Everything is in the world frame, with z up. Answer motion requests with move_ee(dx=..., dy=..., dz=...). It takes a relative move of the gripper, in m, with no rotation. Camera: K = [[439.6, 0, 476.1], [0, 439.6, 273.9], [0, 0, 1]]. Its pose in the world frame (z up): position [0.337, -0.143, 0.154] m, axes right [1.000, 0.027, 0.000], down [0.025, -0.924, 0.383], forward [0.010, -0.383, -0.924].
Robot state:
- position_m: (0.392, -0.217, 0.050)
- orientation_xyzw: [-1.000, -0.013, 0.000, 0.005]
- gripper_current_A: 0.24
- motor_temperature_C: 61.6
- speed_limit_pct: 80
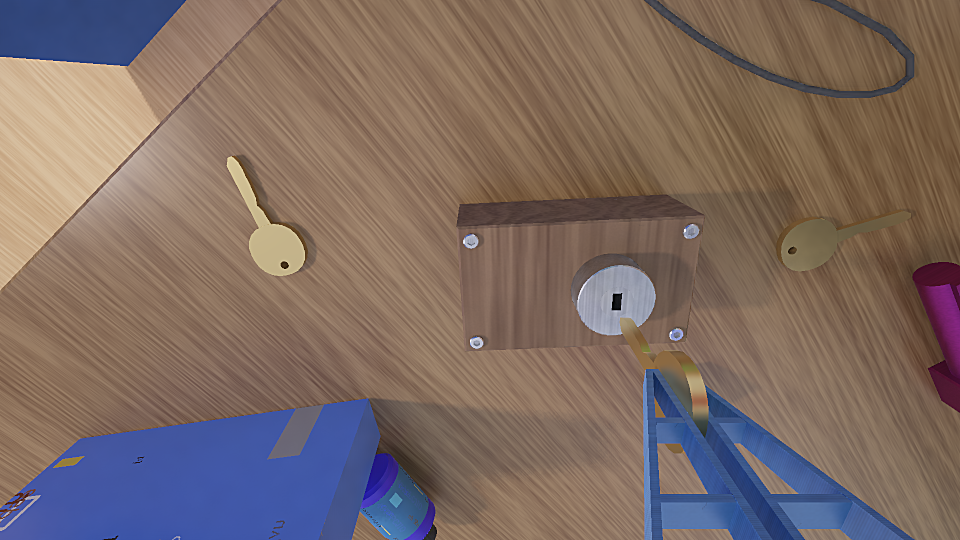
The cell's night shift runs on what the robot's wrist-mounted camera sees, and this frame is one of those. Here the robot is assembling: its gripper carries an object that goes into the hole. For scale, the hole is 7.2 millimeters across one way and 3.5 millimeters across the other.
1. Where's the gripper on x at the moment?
0.392
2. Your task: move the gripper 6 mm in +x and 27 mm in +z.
move_ee(dx=0.006, dy=0.000, dz=0.027)
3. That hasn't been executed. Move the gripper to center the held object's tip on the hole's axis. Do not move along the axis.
move_ee(dx=0.000, dy=0.003, dz=0.000)
